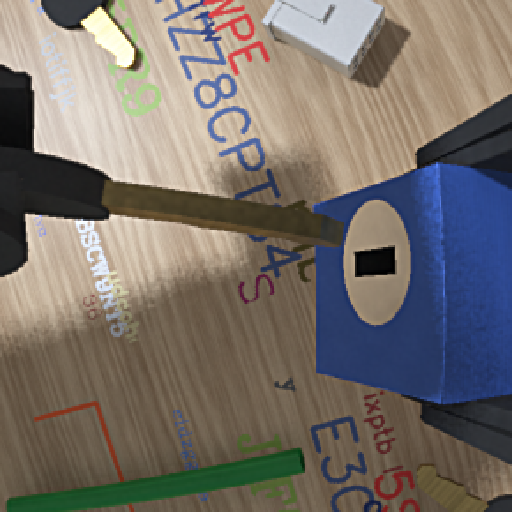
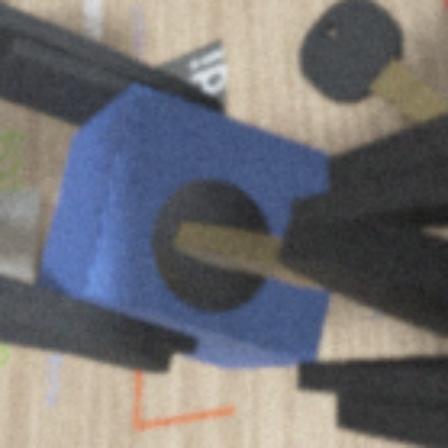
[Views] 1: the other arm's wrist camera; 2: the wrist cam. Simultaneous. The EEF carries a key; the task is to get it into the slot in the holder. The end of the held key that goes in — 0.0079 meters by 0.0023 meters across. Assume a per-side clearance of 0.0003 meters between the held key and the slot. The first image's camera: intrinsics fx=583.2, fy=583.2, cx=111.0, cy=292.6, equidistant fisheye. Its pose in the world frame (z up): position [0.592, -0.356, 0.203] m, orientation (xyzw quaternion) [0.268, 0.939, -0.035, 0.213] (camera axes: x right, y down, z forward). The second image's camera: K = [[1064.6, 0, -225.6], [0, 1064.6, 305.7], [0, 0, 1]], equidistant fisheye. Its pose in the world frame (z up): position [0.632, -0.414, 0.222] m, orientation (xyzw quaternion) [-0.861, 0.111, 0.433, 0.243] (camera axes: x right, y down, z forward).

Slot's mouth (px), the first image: [374, 262]
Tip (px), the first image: [339, 235]
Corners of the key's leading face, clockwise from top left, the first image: [337, 225], [344, 223], [341, 246], [334, 247]
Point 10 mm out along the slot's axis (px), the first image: [295, 261]
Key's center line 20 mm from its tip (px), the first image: [139, 202]
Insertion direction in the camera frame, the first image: [0.99, -0.01, 0.13]
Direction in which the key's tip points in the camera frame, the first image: [0.98, 0.15, -0.09]
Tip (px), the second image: [194, 244]
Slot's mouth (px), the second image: [213, 245]
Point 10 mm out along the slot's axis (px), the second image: [254, 231]
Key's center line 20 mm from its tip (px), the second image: [322, 269]
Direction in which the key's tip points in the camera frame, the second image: [-0.15, -0.15, 0.98]
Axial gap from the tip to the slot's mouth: 7.2 mm
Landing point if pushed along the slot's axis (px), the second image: [168, 253]
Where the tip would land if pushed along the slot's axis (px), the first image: [397, 237]
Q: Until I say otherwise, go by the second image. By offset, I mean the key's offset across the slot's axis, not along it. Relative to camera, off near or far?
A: Near
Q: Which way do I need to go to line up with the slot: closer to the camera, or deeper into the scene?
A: Deeper into the scene.
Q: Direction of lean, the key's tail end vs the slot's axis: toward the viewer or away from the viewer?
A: Away
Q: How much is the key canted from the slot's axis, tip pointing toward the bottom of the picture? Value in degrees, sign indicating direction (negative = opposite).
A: -15
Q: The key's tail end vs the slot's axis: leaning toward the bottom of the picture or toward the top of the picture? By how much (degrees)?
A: Down, 15 degrees
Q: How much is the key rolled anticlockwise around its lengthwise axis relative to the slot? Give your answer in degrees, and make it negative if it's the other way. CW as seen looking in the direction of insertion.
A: -2
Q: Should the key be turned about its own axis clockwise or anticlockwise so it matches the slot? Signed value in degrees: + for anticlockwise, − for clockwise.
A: 2
